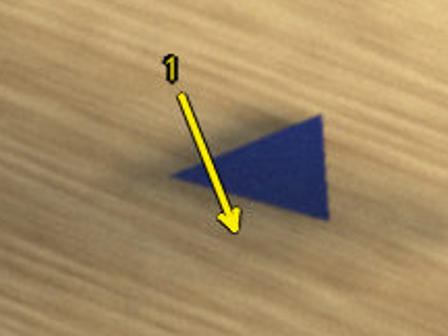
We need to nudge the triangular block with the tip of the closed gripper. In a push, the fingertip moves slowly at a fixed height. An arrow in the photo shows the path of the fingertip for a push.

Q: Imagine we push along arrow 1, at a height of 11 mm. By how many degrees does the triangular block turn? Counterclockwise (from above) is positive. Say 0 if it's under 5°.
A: 56
